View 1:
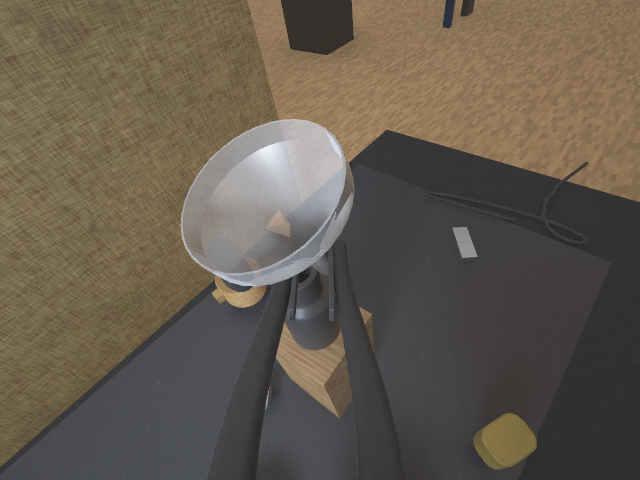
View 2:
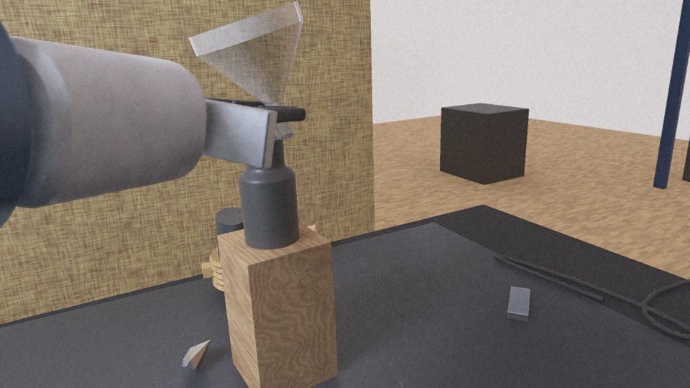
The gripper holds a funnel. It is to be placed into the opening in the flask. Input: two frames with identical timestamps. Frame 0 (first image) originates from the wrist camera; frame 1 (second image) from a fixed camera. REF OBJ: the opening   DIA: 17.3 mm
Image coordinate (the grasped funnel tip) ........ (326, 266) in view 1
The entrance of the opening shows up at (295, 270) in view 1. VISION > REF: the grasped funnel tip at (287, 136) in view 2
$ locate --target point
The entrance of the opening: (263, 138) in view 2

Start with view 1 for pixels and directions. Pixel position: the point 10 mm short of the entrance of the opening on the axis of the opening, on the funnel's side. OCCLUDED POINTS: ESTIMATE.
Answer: (291, 259)
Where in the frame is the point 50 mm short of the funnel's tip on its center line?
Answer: (284, 219)
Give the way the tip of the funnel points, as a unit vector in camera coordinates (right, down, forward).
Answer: [0.35, 0.44, 0.83]
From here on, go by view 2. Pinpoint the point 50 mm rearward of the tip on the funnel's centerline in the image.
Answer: (257, 57)
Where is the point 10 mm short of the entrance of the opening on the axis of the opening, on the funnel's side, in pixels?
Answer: (262, 122)
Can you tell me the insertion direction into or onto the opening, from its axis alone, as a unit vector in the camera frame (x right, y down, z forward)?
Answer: [0.03, 0.96, 0.29]
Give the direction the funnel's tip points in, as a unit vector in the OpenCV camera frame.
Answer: [0.30, 0.87, 0.38]
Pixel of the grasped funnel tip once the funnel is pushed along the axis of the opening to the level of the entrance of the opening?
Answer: (287, 138)
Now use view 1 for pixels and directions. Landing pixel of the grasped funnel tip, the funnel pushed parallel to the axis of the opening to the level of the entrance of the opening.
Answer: (326, 267)
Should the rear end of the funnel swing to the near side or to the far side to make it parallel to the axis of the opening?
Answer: far side
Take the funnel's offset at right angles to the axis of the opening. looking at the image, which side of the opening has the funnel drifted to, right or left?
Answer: right
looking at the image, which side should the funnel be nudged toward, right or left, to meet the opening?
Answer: left
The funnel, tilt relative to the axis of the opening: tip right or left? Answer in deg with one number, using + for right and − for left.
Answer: +14.6
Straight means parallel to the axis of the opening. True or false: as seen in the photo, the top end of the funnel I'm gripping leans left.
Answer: True
